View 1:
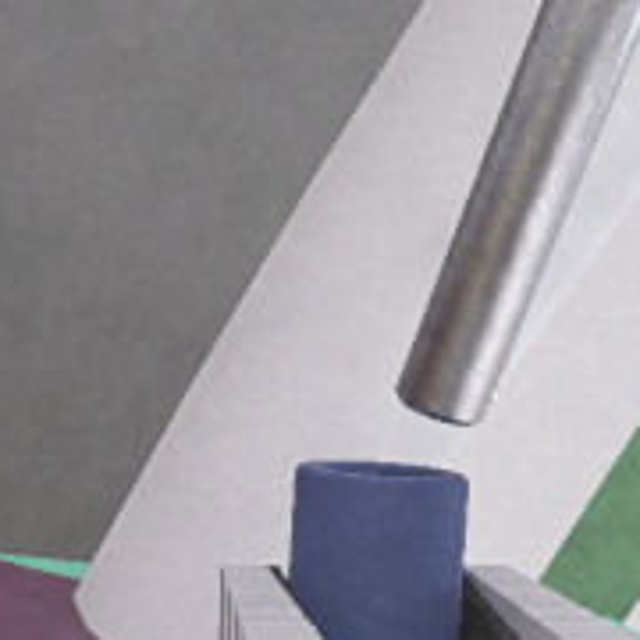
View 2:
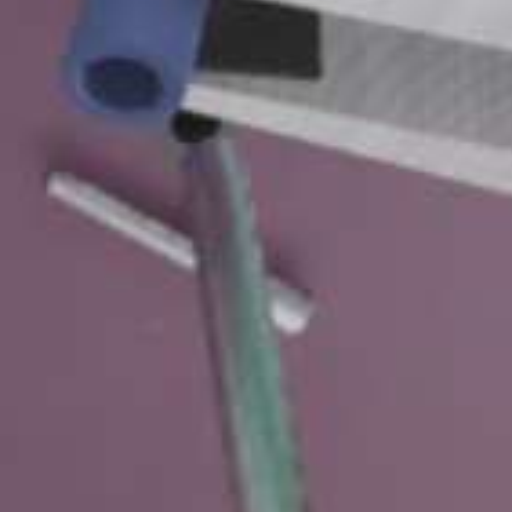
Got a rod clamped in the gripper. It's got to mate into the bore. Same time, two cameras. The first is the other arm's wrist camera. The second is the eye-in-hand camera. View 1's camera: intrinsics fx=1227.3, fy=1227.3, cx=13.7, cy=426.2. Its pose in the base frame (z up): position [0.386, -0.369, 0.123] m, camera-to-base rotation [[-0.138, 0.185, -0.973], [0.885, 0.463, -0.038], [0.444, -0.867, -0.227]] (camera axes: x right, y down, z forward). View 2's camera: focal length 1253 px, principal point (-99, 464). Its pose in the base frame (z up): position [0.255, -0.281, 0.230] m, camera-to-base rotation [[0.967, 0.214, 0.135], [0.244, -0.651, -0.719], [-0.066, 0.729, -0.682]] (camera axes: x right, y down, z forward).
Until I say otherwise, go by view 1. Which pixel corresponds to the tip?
(435, 411)
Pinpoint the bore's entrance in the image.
(381, 469)
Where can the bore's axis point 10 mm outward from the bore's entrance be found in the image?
(389, 345)
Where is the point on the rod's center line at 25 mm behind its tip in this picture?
(574, 58)
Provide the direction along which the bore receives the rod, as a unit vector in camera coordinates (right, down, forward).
[-0.04, 1.00, 0.09]
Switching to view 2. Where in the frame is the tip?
(210, 156)
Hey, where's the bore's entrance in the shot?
(120, 87)
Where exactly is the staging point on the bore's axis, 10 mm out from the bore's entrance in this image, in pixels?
(100, 167)
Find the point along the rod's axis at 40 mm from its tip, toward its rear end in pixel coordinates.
(269, 498)
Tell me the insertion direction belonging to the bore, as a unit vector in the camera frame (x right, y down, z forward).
[0.26, -0.91, 0.33]
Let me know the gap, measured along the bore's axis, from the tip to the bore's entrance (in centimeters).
0.55 cm
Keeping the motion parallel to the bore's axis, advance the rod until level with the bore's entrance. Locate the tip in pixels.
(220, 112)
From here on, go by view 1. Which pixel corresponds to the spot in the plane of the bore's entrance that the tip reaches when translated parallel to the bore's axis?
(430, 487)
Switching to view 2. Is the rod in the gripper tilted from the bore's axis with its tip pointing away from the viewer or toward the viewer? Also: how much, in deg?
Away, 11 degrees
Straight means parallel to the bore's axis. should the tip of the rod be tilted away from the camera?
no
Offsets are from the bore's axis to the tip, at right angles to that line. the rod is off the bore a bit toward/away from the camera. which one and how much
away, 0.9 mm
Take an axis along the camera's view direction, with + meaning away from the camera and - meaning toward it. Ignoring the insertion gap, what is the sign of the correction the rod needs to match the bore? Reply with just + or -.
-
